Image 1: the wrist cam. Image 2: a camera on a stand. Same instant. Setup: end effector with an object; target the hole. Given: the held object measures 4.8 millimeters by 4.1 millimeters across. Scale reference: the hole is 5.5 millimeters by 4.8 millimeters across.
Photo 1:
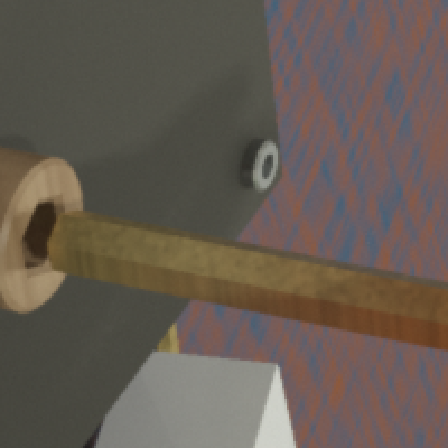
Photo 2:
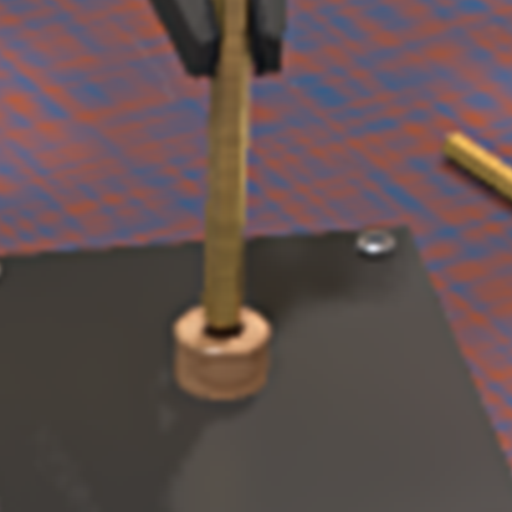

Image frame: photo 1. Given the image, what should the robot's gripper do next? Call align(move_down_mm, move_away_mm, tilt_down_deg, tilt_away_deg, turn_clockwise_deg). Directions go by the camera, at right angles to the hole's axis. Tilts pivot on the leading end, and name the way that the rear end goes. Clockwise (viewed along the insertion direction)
align(0.0, -0.2, 0, 0, 0)
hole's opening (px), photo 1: (44, 235)
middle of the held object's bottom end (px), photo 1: (61, 239)
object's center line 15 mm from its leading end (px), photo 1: (249, 276)
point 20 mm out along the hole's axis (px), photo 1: (297, 286)
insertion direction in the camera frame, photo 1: [-0.96, -0.13, 0.25]
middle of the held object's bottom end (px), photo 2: (222, 319)
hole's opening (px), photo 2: (222, 327)
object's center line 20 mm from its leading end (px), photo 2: (226, 175)
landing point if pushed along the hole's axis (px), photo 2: (221, 327)
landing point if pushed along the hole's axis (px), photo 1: (45, 236)
